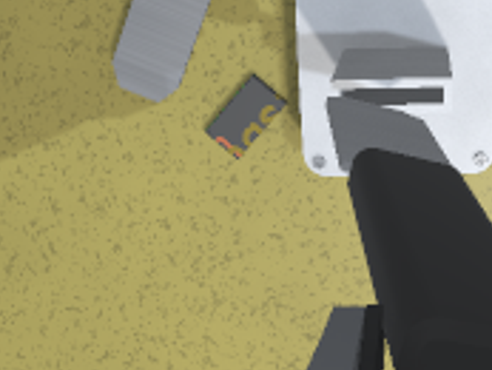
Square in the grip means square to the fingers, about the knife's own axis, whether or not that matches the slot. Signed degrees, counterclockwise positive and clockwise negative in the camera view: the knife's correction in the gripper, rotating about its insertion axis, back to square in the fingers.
17°

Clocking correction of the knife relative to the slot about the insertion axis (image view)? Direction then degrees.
CCW 17 deg

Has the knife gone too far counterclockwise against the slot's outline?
No

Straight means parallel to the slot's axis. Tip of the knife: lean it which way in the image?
Right

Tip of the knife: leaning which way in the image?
Left

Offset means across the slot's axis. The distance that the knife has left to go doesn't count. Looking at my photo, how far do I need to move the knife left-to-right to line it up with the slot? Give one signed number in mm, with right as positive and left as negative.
+5 mm

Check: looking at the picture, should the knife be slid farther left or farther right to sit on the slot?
Farther right
